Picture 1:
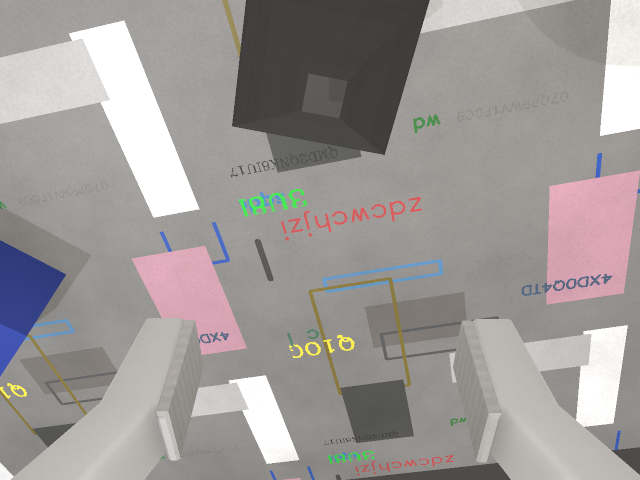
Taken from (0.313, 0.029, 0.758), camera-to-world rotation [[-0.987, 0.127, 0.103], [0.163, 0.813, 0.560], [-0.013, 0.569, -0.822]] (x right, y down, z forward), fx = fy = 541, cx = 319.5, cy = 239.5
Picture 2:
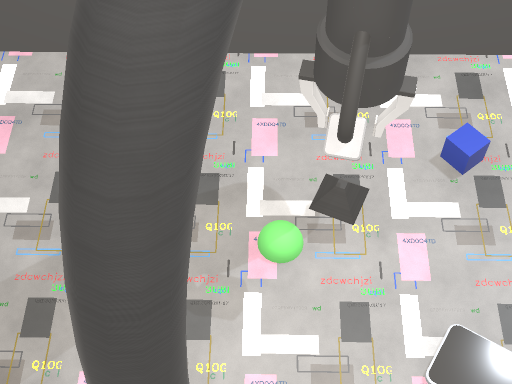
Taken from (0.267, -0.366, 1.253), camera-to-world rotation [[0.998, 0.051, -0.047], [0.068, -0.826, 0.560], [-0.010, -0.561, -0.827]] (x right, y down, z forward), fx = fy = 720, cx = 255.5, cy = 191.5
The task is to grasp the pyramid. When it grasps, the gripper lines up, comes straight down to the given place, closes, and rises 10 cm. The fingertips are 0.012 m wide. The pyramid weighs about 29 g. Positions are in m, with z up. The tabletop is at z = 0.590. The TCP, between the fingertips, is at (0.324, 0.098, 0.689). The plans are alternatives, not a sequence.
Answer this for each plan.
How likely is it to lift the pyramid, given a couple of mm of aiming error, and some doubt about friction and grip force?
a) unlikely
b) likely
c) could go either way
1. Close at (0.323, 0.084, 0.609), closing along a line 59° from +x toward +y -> a
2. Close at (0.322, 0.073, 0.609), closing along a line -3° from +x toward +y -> a
